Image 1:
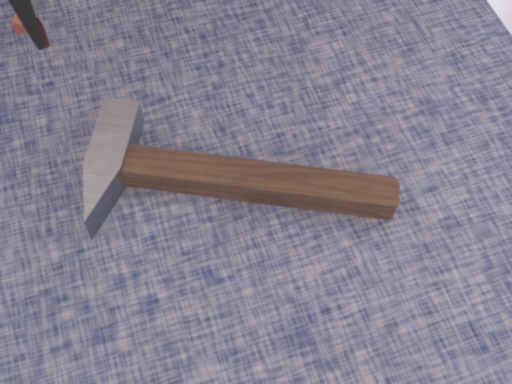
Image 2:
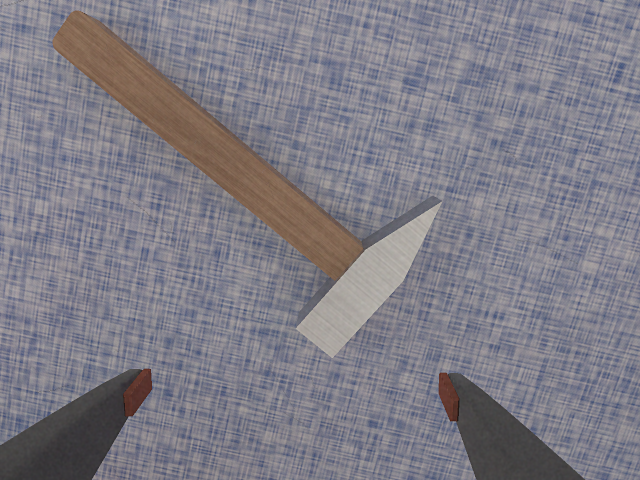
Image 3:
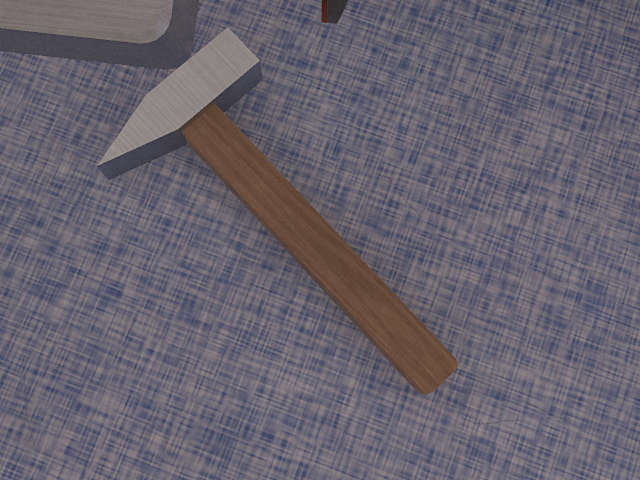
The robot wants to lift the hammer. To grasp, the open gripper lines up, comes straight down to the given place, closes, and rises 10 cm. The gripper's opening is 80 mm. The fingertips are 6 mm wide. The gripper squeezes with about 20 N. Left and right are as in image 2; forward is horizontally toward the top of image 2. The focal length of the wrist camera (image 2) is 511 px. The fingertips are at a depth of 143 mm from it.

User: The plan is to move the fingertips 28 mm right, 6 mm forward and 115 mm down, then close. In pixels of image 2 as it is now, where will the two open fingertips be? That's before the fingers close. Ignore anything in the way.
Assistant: (287, 261) and (448, 263)

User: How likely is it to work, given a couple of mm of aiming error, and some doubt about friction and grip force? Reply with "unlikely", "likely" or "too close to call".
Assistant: likely

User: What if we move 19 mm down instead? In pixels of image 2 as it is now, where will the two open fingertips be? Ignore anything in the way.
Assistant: (172, 351) and (426, 354)

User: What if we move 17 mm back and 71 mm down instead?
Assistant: (212, 339) and (402, 341)

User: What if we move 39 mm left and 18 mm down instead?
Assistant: (48, 350) and (300, 353)

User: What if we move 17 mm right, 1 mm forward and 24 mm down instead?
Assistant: (229, 341) and (475, 344)
